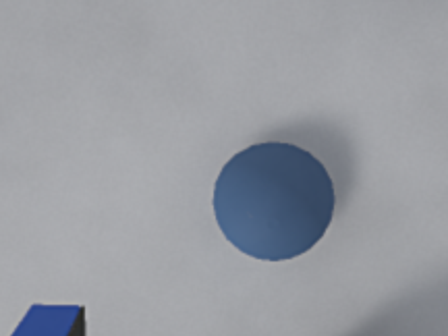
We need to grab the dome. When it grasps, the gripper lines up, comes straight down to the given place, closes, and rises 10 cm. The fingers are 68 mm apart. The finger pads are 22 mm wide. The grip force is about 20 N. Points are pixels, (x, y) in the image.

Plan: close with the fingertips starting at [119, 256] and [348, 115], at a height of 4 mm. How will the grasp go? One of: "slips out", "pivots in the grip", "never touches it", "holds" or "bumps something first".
holds
